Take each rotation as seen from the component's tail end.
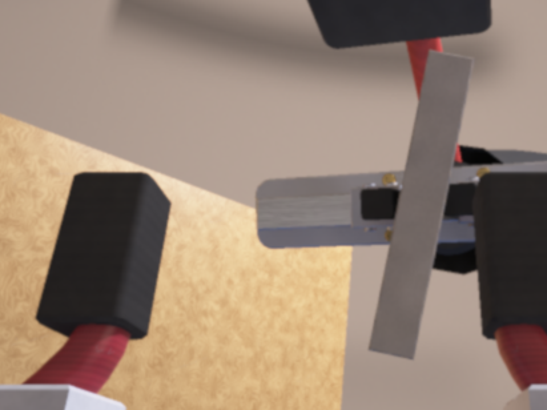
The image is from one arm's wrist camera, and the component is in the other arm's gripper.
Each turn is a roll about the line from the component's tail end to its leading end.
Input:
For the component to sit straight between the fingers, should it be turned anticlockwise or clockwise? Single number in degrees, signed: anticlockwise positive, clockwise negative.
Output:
-14
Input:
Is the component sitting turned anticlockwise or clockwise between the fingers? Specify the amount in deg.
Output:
anticlockwise, 14 deg
